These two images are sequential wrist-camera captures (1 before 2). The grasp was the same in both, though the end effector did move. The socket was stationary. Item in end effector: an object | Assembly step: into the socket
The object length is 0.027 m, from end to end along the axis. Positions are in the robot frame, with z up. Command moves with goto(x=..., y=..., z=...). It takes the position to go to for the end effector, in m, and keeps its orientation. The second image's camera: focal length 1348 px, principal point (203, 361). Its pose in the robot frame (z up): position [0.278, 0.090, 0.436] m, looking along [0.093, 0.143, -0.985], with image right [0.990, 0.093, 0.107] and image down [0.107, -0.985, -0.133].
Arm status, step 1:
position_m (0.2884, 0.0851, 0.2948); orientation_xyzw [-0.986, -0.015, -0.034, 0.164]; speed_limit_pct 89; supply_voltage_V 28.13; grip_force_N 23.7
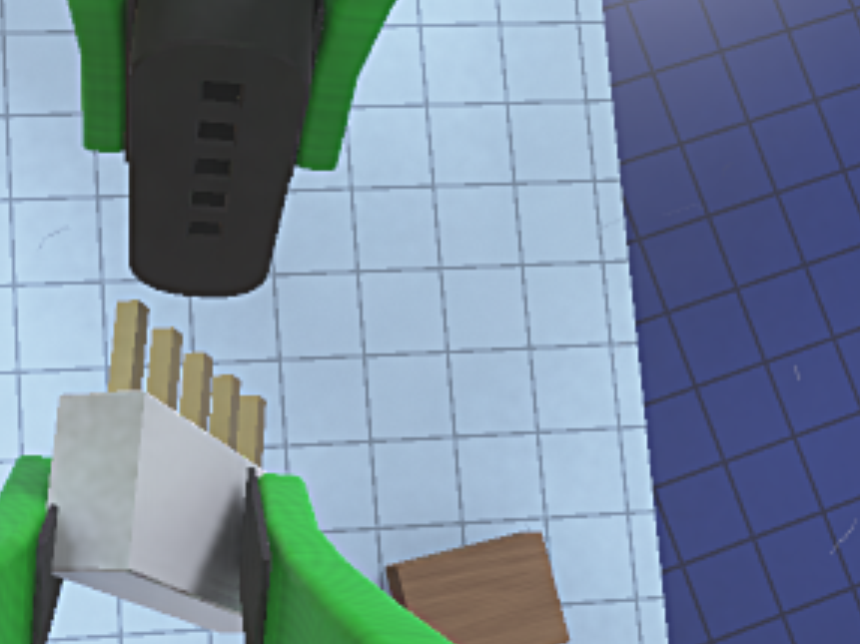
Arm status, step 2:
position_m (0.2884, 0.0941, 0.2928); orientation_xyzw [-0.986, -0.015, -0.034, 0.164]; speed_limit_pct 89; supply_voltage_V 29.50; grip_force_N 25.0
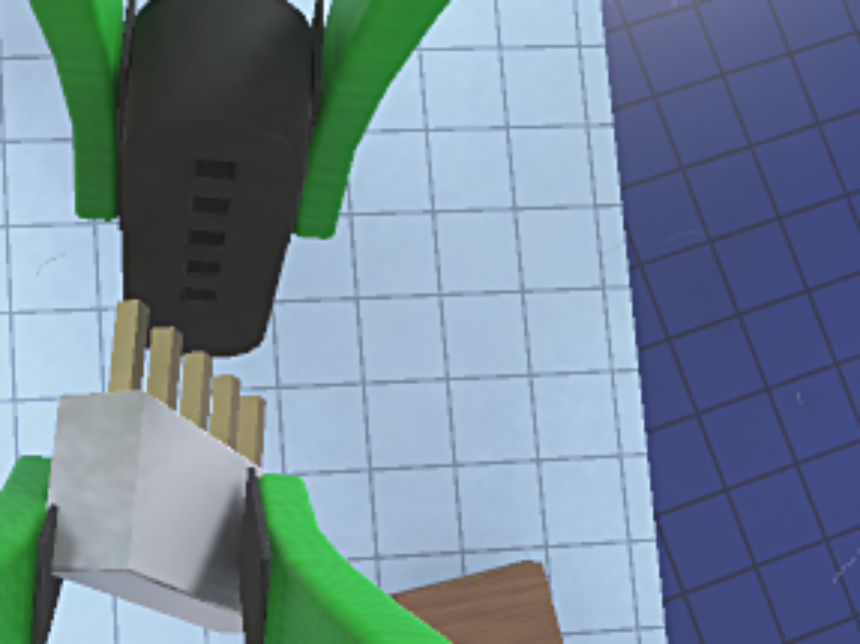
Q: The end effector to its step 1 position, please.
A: goto(x=0.2884, y=0.0851, z=0.2948)
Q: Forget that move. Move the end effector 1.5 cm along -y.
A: goto(x=0.2884, y=0.0791, z=0.2928)
